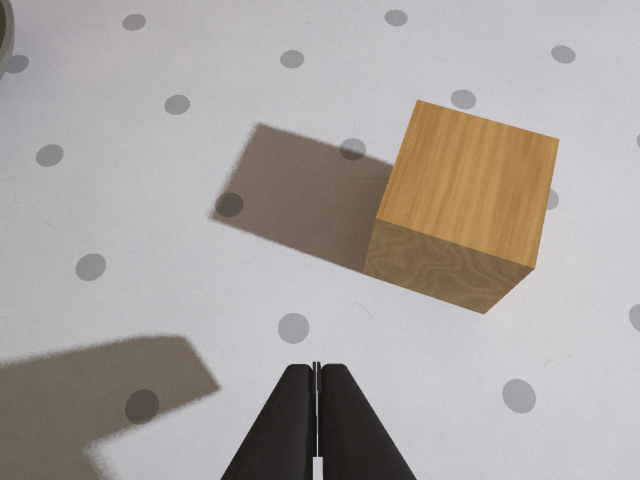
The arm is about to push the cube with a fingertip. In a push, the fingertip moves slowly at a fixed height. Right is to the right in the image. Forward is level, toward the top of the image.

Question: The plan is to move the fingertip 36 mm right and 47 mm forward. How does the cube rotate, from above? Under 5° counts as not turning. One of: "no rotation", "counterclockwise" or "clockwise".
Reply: no rotation

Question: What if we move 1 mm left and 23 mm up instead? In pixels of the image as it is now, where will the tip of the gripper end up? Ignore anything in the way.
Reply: [312, 376]

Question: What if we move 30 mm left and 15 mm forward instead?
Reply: [205, 333]
